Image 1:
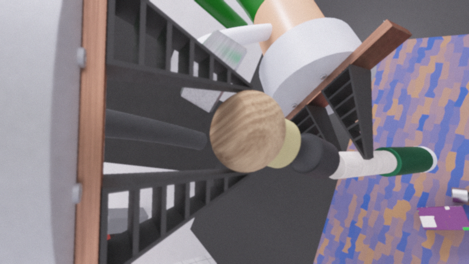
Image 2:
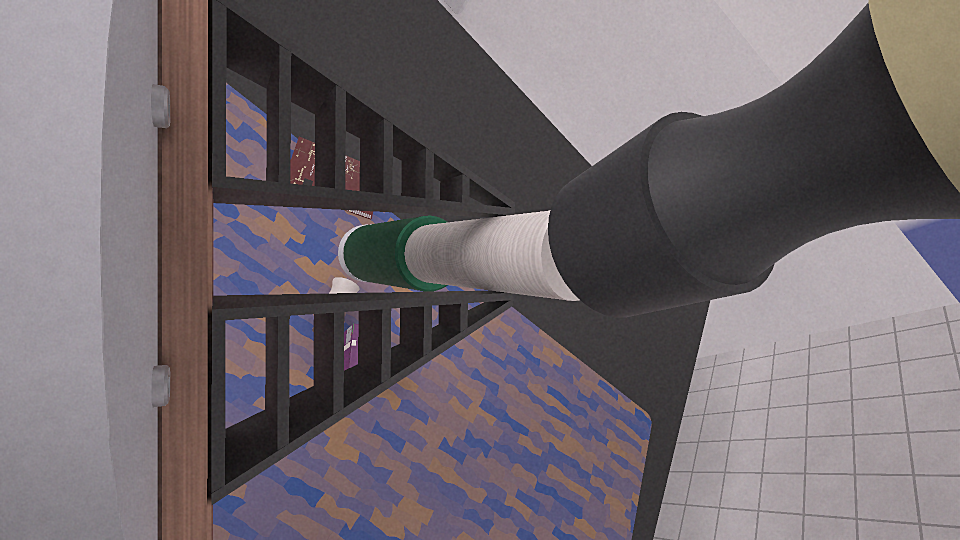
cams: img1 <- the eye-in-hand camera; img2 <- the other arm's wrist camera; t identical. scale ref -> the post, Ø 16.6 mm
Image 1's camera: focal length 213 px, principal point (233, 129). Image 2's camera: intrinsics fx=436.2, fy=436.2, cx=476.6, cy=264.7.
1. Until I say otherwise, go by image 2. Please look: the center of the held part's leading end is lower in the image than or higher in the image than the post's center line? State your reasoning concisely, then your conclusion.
Leading end at (609, 244), post at (576, 254)
Gap along the axis ≈ 10.3 mm
Pushed straight on, it lands at (561, 245)
Its miss has a component of 9.4 px toward the top of the picture
Scale that way ≈ 5.69 px/mm
Offset = 9.4 / 5.69 = 1.7 mm
Final answer: Higher

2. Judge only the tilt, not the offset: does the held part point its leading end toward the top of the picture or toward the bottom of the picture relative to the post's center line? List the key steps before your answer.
Leading end at (609, 244)
30 mm back along its center line: (827, 150)
If it were straight, that would be at (859, 239)
The difference has a component of 88.1 px toward the top of the picture
At about 10.59 px/mm, that's 88.1 / 10.59 = 8.3 mm
Its back end leans asin(8.3 / 30) = 16° that way, so its leading end points toward the bottom of the picture
Final answer: Down

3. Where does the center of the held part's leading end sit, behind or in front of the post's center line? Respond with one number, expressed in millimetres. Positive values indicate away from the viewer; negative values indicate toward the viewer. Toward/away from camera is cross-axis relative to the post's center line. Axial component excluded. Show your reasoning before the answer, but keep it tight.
Image 2: leading end at (609, 244), post at (576, 254)
Image 1: leading end at (321, 159), post at (333, 165)
Let g be the gap along the axis, d the offset away from image 2's camera, and s the offset downward in image 2
s ≈ -1.7 mm
In image 2 it looks 4.9 mm out along the axis: 0.72 g + 0.69 d + 0.01 s = 4.9
In image 1 it looks -3.9 mm across the axis (down is positive): 0.93 d + 0.36 s = -3.9
Solving: g = 10.2 mm, d = -3.5 mm
Final answer: -3.5

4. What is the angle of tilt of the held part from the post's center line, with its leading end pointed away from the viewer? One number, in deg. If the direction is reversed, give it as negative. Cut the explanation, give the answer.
8
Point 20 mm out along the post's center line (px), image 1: (310, 167)
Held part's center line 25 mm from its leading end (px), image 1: (296, 150)
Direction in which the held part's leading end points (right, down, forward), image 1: [0.76, 0.28, 0.58]
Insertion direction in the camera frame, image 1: [0.89, 0.03, 0.46]
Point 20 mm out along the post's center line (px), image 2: (681, 255)
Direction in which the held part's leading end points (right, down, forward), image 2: [-0.41, 0.25, 0.87]
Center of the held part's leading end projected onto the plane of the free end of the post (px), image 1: (332, 159)

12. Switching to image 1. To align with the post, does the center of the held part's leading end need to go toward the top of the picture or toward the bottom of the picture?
Down

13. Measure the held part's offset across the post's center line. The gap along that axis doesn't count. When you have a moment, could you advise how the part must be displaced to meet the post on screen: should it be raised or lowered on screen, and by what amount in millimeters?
Lowered, 3.9 mm
